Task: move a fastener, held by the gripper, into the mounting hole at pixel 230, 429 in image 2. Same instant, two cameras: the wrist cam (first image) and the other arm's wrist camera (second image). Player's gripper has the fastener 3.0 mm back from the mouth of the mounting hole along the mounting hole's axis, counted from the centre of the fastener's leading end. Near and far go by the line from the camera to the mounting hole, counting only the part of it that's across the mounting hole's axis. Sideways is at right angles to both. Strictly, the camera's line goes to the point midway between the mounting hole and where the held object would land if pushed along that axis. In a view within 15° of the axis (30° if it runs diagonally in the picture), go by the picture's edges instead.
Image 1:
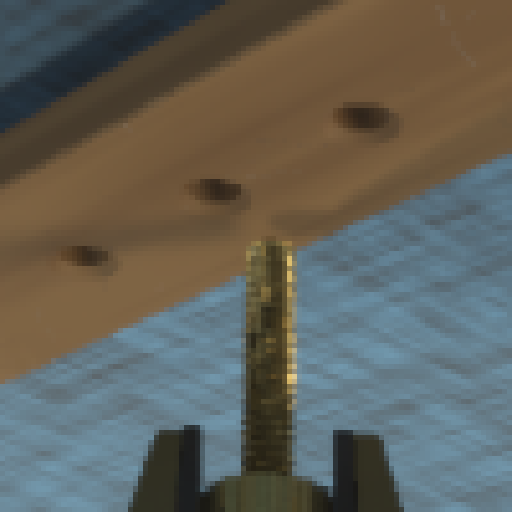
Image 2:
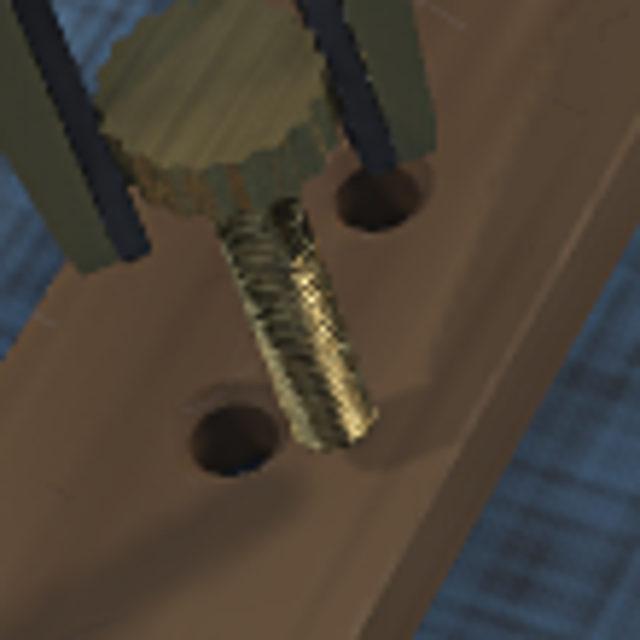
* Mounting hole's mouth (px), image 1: [213, 198]
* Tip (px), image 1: [270, 250]
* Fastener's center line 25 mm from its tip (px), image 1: [266, 501]
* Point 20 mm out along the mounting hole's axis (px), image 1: [206, 394]
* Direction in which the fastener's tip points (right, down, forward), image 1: [0.02, -0.80, 0.60]
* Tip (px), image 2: [333, 420]
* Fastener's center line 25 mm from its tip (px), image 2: [226, 128]
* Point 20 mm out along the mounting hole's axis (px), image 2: [139, 206]
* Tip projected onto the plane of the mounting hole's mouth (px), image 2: [344, 451]
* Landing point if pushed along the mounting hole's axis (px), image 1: [271, 222]

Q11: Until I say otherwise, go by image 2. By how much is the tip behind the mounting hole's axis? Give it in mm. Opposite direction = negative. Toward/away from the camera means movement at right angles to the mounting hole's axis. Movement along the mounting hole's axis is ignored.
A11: -4.3

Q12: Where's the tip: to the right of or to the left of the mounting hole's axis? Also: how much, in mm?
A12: Right, 5.7 mm

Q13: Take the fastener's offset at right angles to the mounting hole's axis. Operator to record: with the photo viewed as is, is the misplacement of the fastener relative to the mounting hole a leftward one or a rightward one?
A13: Rightward

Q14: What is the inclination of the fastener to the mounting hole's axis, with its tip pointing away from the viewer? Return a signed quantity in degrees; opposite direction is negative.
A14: 0

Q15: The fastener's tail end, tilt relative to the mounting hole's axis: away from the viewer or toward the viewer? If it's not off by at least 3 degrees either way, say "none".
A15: none
